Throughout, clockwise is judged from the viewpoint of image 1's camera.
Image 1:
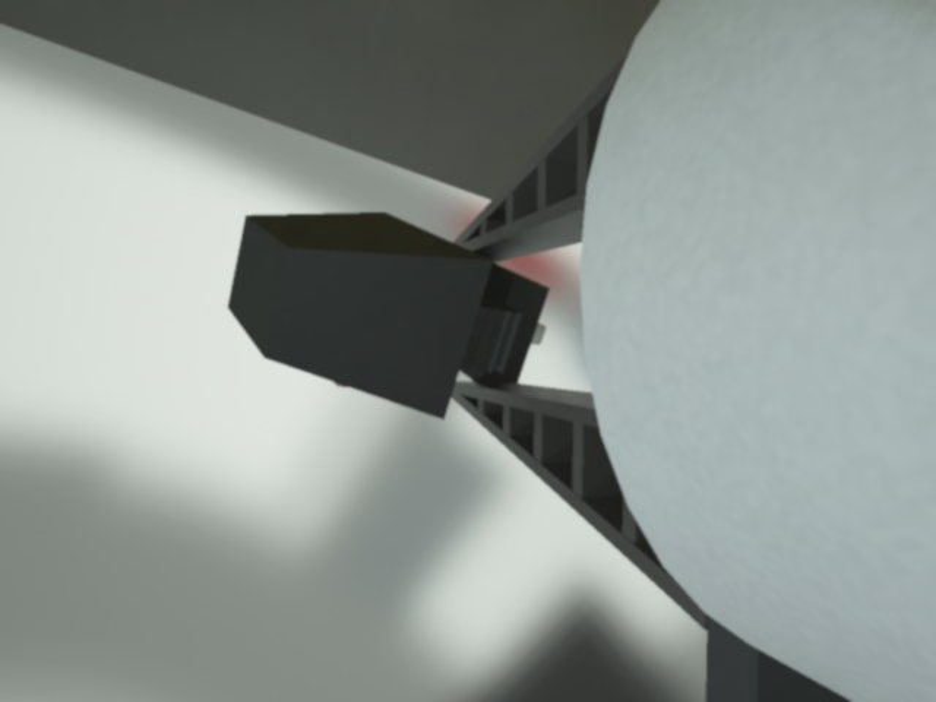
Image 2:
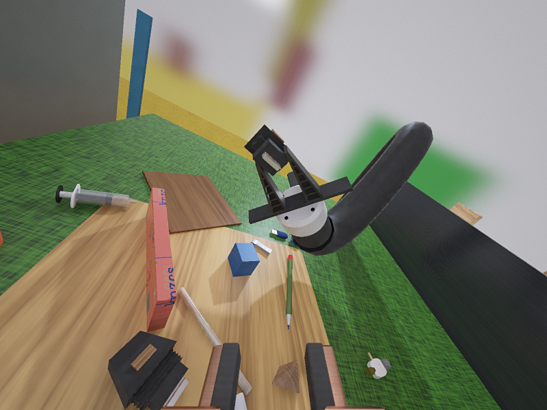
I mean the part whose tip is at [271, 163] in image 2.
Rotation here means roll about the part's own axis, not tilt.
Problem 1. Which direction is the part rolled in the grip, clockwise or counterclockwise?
clockwise

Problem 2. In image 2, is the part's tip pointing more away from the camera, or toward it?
toward
